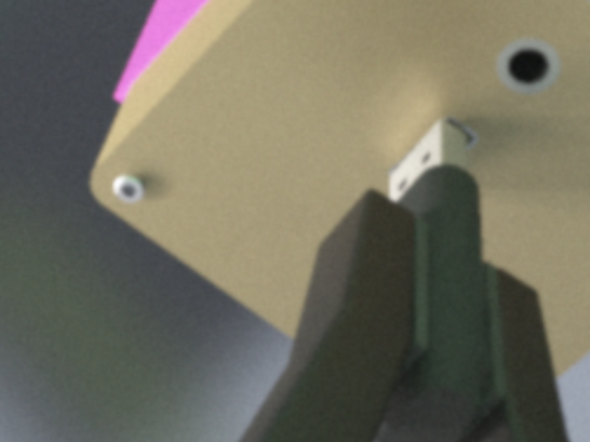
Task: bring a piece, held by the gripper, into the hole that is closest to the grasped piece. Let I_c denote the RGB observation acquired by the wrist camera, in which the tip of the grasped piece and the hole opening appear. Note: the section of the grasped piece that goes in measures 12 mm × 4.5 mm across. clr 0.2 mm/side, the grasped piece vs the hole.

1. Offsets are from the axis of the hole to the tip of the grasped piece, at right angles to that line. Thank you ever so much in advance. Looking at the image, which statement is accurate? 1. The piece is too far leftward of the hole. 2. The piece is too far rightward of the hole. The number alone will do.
1

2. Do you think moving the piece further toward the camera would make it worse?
Yes

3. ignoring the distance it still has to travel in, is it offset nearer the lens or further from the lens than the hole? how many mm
nearer the lens, 0.9 mm

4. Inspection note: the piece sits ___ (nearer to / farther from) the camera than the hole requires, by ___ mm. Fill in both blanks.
Nearer to, 0.9 mm

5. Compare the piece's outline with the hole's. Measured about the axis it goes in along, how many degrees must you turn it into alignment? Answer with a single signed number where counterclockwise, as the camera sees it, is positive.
-5 degrees

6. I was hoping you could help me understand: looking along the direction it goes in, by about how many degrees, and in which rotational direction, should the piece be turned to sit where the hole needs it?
5° clockwise
